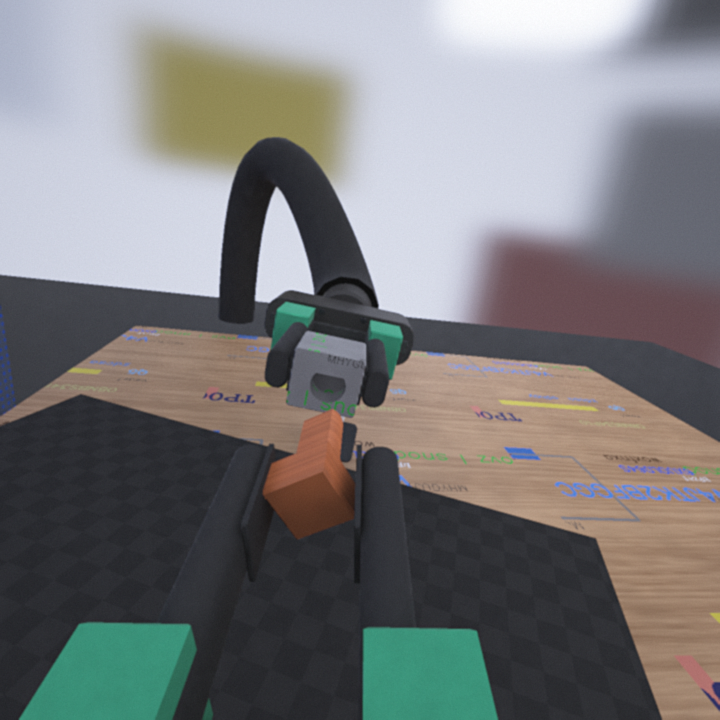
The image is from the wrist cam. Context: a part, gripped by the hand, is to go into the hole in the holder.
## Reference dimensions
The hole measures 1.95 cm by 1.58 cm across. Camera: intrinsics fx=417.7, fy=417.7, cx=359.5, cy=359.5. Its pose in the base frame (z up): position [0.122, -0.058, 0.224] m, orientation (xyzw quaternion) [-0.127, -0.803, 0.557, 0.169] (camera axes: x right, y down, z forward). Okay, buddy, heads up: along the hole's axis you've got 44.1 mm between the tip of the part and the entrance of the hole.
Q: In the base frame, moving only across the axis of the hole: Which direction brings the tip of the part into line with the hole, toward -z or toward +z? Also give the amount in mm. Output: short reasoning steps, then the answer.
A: Move to the right ≈ -2.2 mm, along [-0.90, 0.41, -0.11]
Move away from the viewer ≈ -0.1 mm, along [0.11, -0.02, -0.99]
z: -2.2 × -0.11 + -0.1 × -0.99 = 0.3 mm
So: +z, 0.3 mm
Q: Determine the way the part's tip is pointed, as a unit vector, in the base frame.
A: [-0.39, -0.91, 0.10]
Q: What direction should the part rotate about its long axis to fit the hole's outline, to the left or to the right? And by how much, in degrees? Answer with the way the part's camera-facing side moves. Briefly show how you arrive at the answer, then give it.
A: Across its tip, its midline runs from (307, 429) to (339, 415)
Matched to the hole, that would run from (305, 419) to (341, 426)
So it's rolled about 39° to the left
So: Right, 39 deg
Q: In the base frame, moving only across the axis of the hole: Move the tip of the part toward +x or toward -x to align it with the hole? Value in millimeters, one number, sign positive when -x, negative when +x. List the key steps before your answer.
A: Move to the right ≈ -2.2 mm, along [-0.90, 0.41, -0.11]
Move away from the viewer ≈ -0.1 mm, along [0.11, -0.02, -0.99]
x: -2.2 × -0.9 + -0.1 × 0.11 = 2.0 mm
So: -2.0
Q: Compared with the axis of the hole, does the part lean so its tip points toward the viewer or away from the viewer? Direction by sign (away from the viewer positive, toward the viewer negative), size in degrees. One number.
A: -7
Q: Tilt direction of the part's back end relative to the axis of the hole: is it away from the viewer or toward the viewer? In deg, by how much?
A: Away, 7 deg
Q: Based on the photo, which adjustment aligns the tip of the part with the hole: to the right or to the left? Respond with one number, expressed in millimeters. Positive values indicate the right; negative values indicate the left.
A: -2.2
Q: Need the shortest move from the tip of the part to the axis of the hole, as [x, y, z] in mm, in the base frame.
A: [2.0, -0.9, 0.3]
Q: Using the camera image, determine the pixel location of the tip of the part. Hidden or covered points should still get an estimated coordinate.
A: (323, 422)
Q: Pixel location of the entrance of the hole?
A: (327, 386)
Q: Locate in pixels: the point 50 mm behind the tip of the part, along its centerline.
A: (309, 506)
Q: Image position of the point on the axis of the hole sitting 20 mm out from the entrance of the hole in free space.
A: (324, 400)
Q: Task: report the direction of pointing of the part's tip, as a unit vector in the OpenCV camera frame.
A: [0.01, -0.42, 0.91]
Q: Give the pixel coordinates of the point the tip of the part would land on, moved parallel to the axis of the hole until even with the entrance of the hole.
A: (331, 387)
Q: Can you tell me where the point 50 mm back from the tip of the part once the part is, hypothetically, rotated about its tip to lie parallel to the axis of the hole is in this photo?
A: (308, 489)
